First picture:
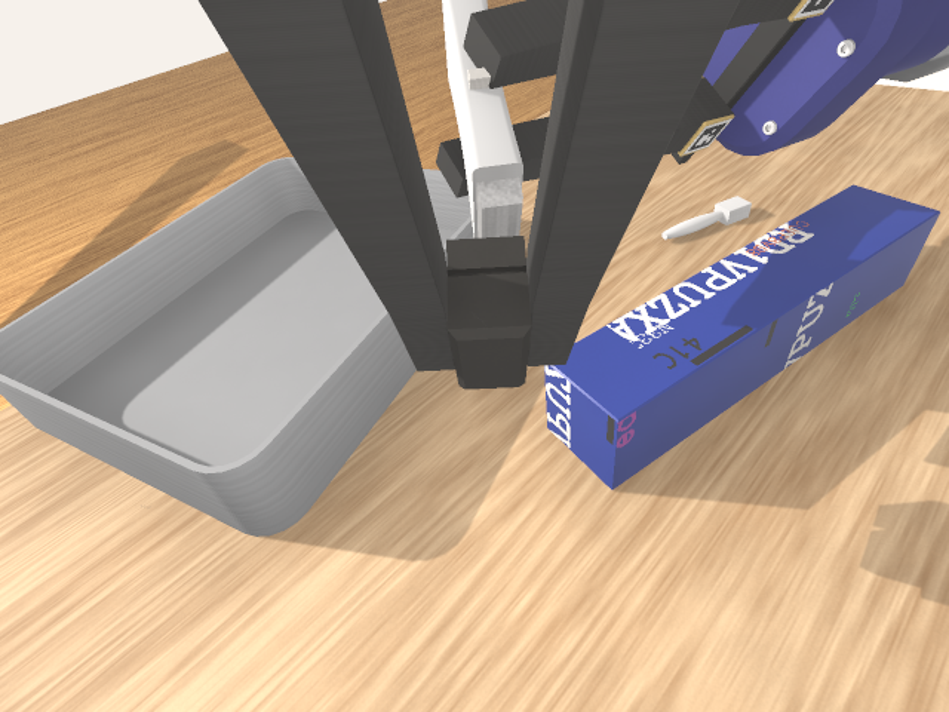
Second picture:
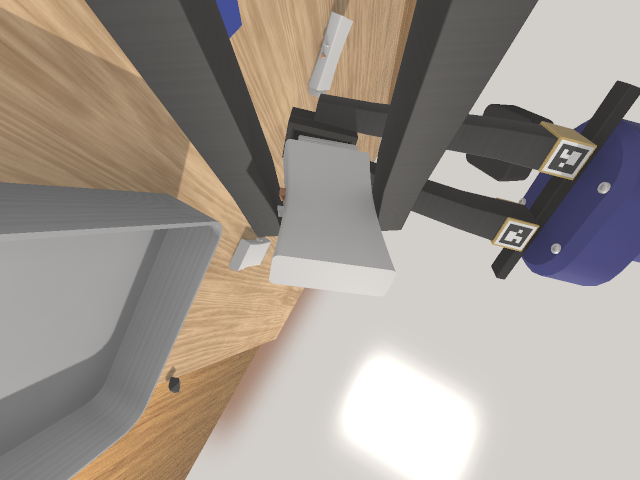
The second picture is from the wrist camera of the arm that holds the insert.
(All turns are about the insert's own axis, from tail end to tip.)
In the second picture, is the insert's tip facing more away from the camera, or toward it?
Away
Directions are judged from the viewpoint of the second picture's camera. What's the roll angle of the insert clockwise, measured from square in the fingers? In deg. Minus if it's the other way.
15
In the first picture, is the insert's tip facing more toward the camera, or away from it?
Toward
